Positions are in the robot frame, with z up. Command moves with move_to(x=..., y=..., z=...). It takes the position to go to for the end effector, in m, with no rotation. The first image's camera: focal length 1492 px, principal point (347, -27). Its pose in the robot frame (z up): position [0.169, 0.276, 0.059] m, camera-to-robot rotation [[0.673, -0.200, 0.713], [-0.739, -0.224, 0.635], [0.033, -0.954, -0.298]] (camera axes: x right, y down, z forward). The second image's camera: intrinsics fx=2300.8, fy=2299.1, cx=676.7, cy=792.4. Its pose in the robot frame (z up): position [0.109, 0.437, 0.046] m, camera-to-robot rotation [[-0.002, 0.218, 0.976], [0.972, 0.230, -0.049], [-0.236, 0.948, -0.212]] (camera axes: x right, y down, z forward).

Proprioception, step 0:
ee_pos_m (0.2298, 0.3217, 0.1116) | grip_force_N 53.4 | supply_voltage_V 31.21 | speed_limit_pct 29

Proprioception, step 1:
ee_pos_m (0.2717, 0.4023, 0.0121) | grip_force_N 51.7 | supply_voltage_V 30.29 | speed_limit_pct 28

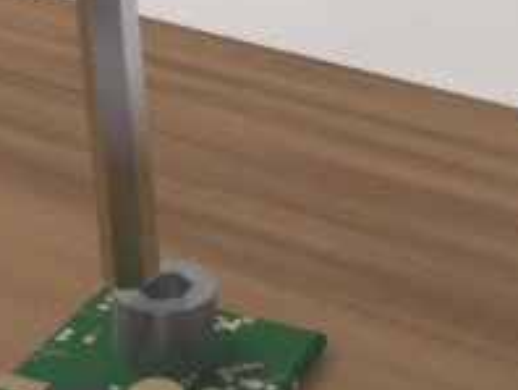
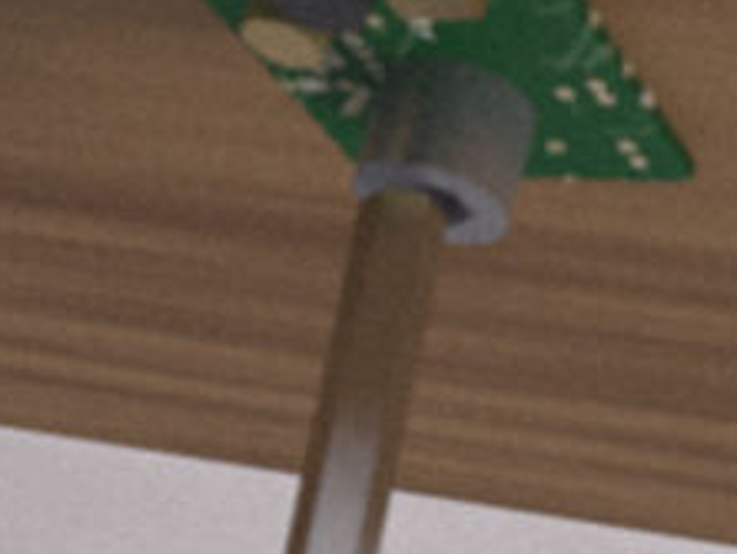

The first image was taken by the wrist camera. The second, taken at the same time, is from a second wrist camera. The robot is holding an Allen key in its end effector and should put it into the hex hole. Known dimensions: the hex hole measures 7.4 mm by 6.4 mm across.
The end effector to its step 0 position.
move_to(x=0.2298, y=0.3217, z=0.1116)
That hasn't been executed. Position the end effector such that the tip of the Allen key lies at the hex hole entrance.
move_to(x=0.2772, y=0.4029, z=0.0090)
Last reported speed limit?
28%
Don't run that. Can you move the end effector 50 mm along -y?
move_to(x=0.2717, y=0.3523, z=0.0121)
